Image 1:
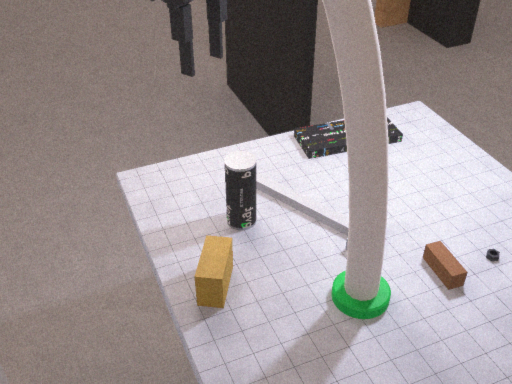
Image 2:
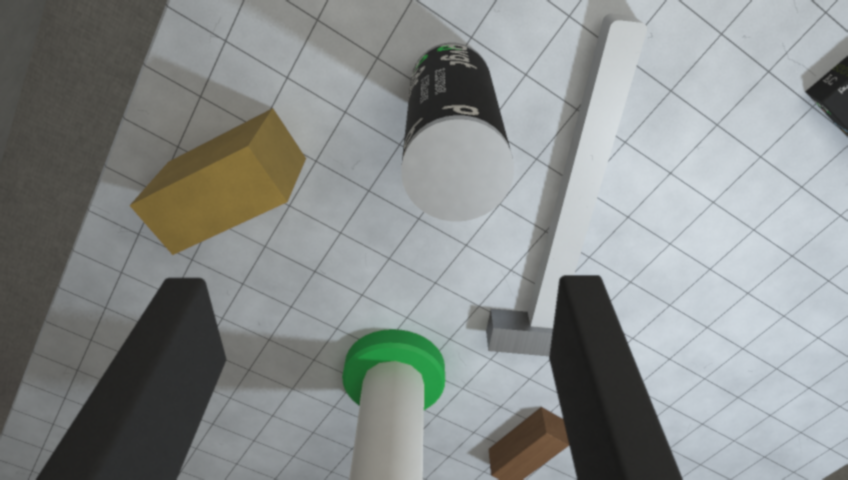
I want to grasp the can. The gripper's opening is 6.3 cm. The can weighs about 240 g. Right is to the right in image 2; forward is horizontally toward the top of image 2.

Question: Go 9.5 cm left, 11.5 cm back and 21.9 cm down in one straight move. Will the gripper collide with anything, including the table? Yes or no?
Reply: No
